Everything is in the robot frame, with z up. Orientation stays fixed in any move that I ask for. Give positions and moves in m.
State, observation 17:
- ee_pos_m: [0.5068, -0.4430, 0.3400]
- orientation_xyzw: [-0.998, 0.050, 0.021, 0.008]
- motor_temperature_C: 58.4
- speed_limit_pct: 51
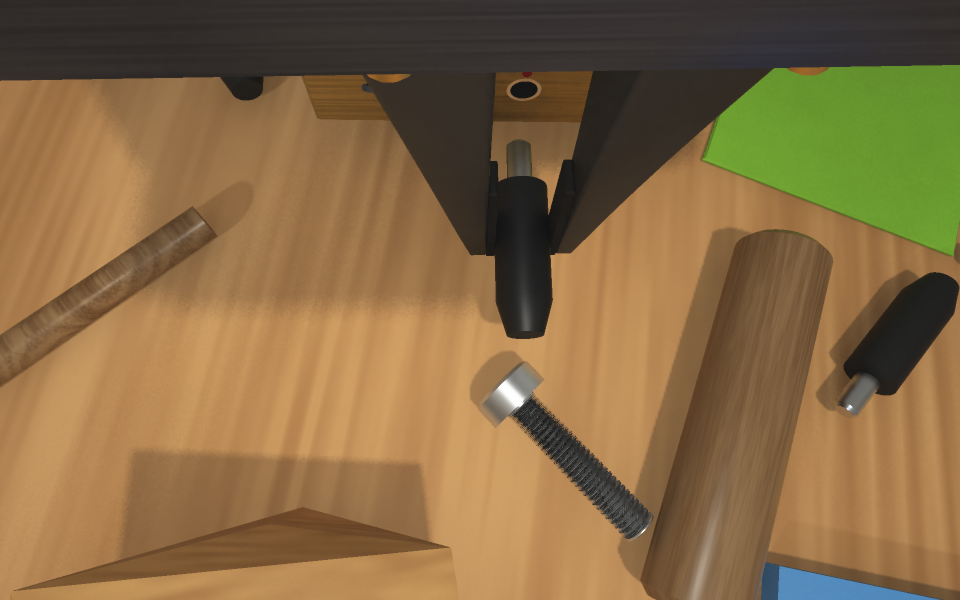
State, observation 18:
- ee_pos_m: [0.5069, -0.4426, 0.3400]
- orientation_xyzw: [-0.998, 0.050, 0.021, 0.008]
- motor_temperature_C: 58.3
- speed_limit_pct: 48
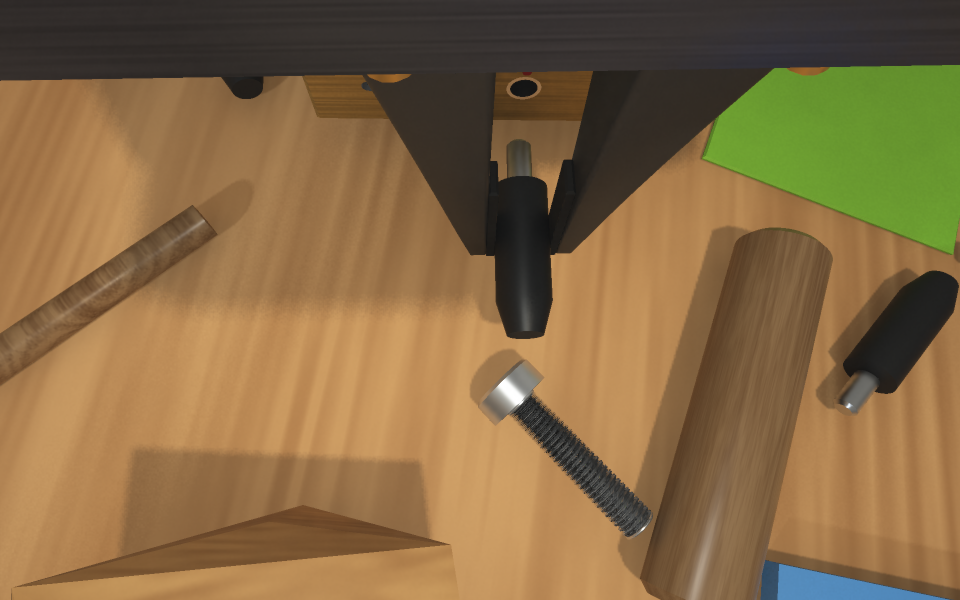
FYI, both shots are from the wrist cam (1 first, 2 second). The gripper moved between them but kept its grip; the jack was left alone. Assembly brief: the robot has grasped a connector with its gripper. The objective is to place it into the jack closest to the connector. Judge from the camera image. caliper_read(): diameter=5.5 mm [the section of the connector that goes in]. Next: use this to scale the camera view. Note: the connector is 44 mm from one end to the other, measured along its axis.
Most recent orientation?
[-0.998, 0.050, 0.021, 0.008]

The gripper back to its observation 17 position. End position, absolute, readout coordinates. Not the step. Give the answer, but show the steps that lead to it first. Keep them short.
Now at [0.5069, -0.4426, 0.3400]
Move by [-0.0001, -0.0004, 0.0000]
x: 0.5069 - 0.0001 = 0.5068
y: -0.4426 - 0.0004 = -0.4430
z: 0.3400 + 0.0000 = 0.3400
Answer: [0.5068, -0.4430, 0.3400]

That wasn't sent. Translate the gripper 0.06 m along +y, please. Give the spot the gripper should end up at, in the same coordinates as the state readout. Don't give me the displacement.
[0.5069, -0.3826, 0.3400]
